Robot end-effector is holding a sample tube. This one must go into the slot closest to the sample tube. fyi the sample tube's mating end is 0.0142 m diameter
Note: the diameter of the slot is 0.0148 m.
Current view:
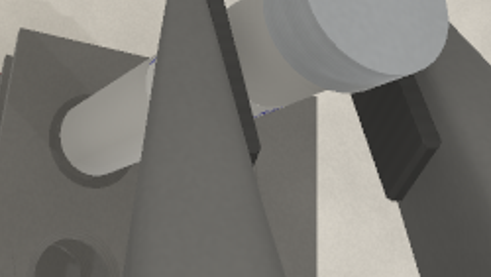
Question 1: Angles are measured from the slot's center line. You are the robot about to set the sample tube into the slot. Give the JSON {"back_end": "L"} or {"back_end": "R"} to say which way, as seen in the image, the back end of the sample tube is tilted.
{"back_end": "R"}
